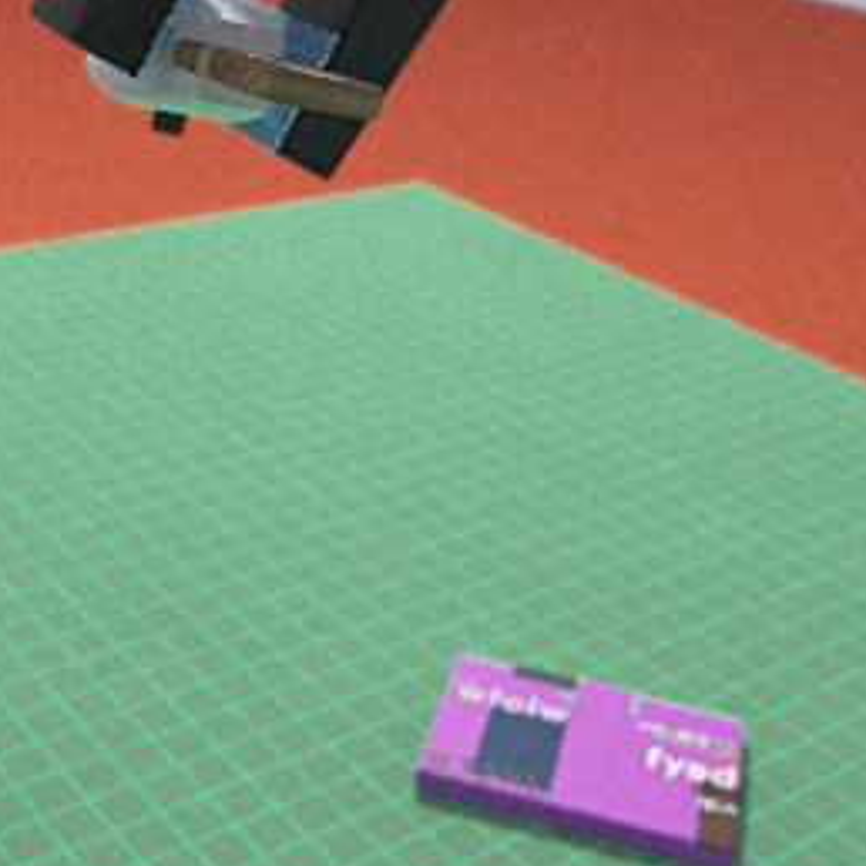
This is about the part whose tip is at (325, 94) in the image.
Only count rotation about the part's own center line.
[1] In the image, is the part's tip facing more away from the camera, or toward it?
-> Toward
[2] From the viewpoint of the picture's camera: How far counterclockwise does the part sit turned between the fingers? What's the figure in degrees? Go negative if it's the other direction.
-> +17
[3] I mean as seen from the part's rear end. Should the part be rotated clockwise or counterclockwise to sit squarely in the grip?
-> Counterclockwise
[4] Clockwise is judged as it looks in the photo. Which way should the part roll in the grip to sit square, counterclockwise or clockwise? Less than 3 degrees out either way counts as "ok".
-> Clockwise
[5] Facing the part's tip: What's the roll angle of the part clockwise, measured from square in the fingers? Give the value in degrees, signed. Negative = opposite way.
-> -17
